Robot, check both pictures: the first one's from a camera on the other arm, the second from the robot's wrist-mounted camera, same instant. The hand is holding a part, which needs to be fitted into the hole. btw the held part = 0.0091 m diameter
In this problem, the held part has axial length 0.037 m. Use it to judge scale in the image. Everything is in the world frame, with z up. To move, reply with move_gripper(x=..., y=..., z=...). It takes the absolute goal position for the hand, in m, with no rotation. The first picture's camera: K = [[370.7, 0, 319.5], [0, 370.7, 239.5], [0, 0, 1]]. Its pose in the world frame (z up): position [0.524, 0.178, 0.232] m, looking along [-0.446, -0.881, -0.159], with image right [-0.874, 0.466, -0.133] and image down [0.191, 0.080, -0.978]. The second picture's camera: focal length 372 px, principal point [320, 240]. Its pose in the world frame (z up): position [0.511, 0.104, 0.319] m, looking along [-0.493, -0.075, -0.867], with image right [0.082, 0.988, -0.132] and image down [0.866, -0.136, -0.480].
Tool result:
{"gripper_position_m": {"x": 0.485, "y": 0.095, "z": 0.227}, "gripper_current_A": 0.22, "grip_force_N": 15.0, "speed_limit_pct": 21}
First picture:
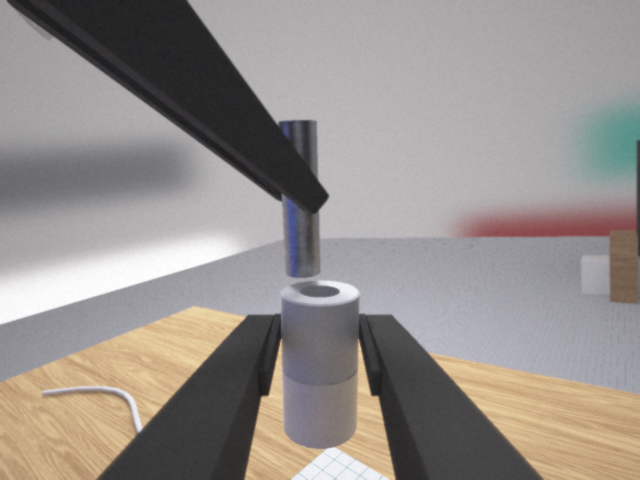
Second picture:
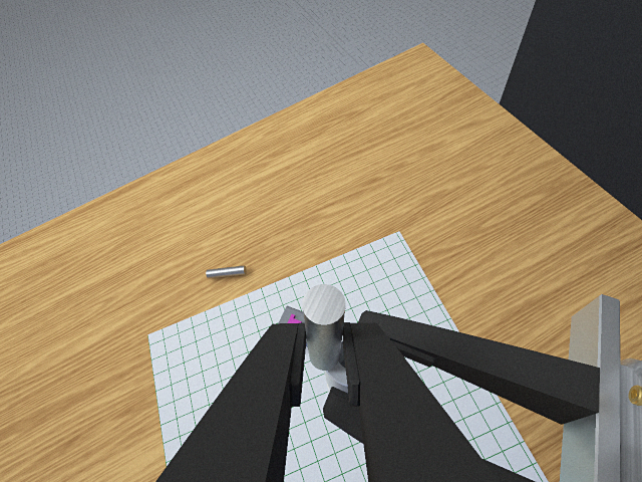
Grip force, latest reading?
15.0 N
